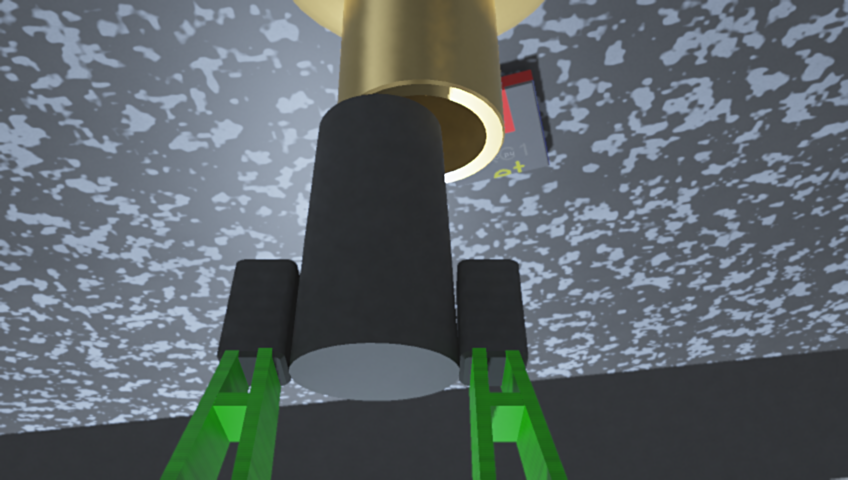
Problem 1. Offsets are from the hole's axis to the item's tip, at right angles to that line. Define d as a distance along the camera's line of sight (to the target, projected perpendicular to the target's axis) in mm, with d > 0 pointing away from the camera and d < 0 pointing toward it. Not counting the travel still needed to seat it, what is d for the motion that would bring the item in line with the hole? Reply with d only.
1.3
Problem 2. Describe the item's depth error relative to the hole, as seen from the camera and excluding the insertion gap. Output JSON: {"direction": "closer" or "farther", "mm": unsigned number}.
{"direction": "closer", "mm": 1.3}
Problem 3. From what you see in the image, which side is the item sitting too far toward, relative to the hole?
The left
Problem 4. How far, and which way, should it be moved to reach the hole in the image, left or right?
5.9 mm right
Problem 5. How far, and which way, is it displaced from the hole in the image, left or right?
5.9 mm left
